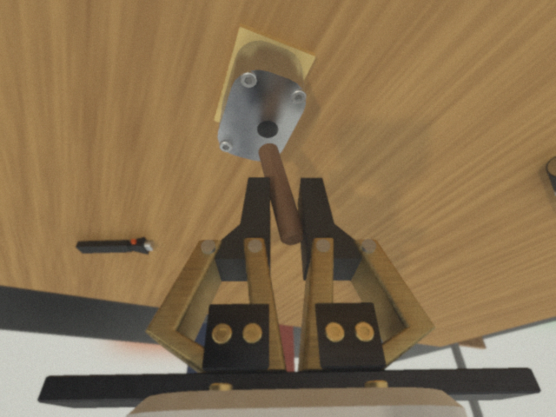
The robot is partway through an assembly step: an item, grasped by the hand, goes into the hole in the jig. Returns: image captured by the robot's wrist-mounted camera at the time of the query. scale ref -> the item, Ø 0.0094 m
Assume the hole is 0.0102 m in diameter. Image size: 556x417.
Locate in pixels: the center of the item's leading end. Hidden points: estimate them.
[267, 149]
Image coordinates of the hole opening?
[267, 129]
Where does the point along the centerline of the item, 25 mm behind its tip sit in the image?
[279, 189]
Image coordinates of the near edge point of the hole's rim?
[267, 120]
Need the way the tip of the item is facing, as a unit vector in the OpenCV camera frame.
[-0.21, -0.79, 0.58]
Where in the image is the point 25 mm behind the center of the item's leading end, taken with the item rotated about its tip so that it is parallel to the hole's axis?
[267, 190]
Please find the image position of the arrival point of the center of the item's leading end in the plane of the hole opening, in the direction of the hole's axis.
[267, 136]
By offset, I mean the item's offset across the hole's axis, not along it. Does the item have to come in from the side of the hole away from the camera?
Yes
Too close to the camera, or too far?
Too far.
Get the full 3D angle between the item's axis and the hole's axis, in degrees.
11
